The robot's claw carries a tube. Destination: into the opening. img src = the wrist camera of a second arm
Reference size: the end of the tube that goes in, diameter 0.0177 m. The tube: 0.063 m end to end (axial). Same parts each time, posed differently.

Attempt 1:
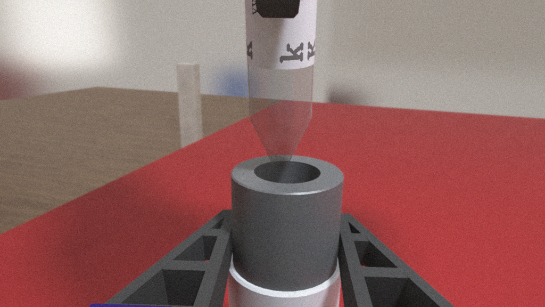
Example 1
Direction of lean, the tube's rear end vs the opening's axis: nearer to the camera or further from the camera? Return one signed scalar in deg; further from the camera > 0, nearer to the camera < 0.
-9
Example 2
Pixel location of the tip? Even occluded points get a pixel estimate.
(280, 165)

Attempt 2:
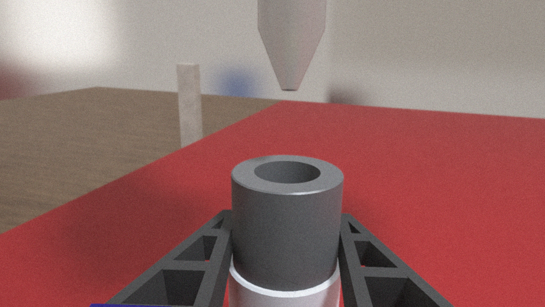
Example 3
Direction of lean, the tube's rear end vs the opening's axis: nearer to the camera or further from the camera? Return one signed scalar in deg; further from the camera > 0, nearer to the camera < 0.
0
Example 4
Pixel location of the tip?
(289, 90)

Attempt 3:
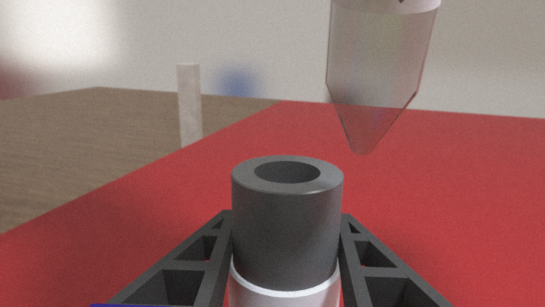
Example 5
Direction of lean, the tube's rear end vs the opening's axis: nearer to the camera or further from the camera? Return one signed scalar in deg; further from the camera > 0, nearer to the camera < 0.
-20
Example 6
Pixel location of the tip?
(361, 149)

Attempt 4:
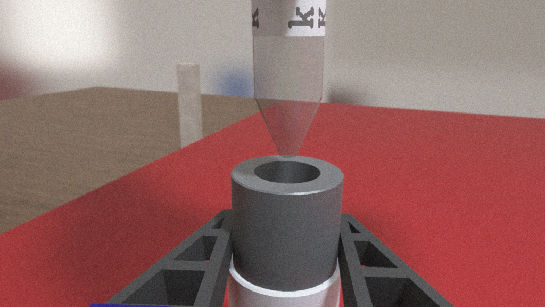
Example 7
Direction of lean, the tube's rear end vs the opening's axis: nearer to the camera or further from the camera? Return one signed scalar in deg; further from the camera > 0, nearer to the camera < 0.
-2
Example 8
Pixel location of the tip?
(288, 155)

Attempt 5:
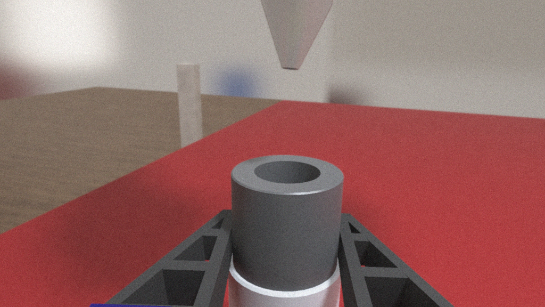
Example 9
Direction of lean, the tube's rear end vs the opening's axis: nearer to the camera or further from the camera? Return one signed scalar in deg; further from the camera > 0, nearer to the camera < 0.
-3
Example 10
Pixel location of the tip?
(290, 68)

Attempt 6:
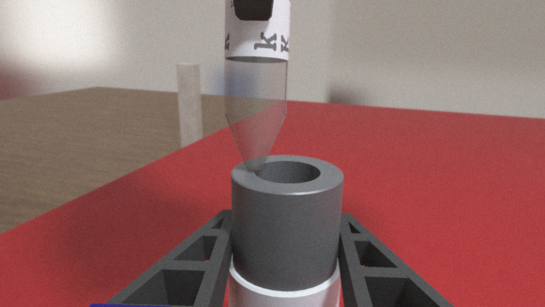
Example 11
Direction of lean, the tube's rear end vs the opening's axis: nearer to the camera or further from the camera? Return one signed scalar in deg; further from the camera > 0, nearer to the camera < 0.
+8
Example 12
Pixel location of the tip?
(254, 168)

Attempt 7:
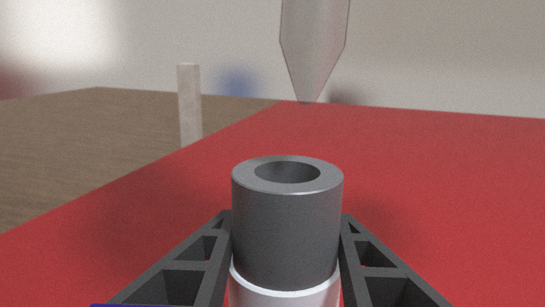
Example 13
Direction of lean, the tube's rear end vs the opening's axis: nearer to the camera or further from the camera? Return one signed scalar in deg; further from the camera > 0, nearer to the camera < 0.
+3
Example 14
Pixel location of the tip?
(306, 103)

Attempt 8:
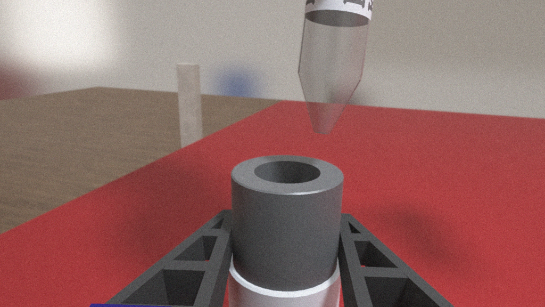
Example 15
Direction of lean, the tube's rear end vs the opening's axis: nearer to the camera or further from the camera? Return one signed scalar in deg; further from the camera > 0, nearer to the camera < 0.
+10
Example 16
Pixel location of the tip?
(321, 133)
